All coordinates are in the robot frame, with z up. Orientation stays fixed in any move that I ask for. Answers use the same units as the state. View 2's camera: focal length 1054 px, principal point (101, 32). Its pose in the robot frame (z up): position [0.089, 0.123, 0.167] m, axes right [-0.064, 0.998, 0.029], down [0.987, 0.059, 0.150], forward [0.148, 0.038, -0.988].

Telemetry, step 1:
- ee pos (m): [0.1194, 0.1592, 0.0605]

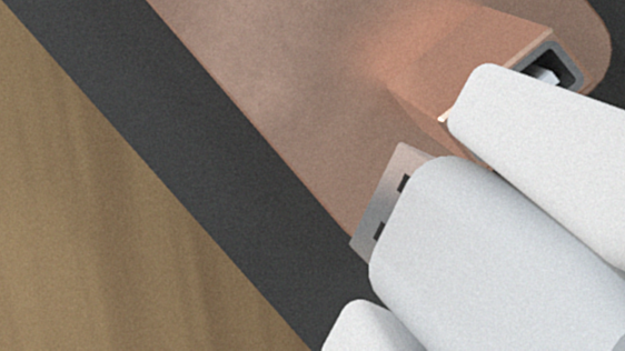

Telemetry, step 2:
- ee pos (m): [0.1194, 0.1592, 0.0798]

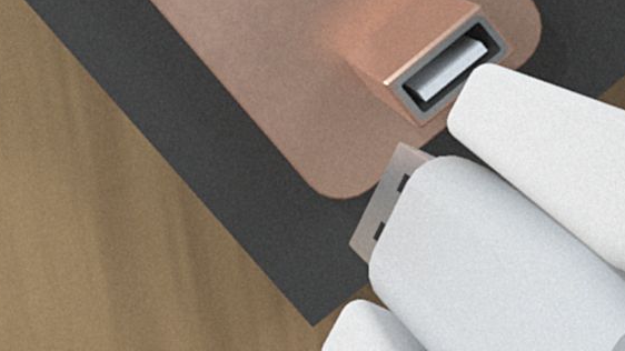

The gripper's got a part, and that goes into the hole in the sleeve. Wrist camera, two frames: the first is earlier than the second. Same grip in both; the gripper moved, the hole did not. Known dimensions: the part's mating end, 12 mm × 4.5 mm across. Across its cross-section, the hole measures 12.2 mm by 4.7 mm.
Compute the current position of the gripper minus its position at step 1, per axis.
[0.0000, 0.0000, 0.0193]
